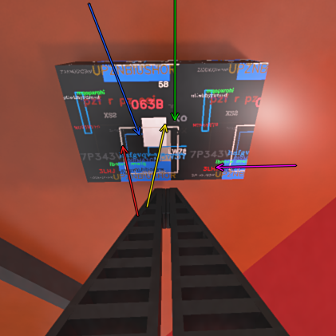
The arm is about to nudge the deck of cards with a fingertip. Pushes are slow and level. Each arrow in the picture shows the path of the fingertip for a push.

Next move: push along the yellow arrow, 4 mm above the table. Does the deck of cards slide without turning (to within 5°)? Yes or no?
Yes
